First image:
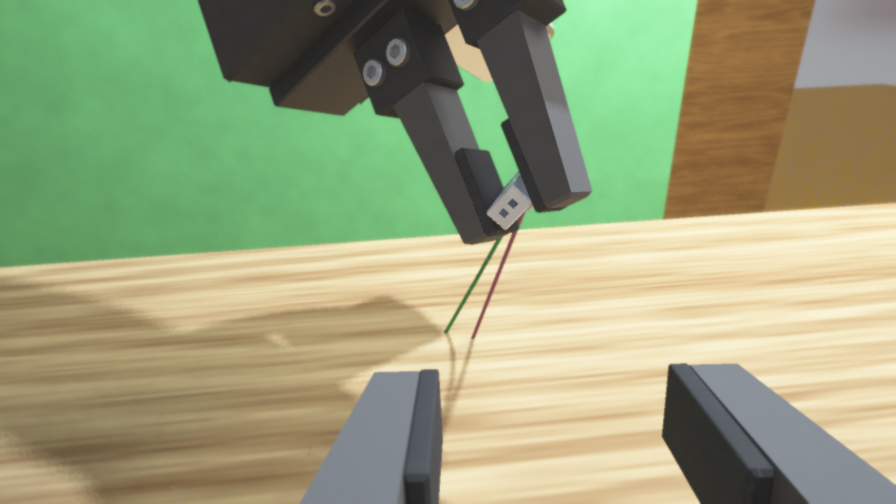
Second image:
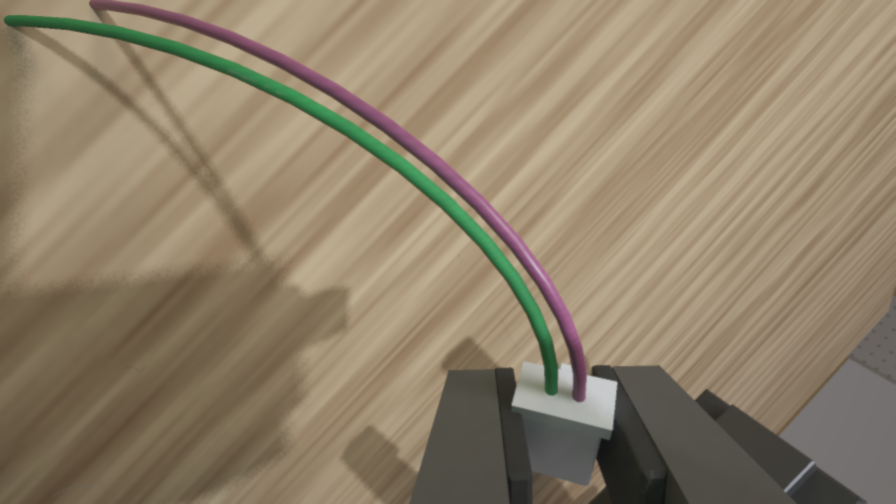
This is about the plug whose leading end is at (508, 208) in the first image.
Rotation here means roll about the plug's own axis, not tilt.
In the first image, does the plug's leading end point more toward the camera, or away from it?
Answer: Toward

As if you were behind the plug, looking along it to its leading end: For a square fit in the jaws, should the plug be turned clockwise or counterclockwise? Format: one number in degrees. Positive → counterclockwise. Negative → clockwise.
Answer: 17.8
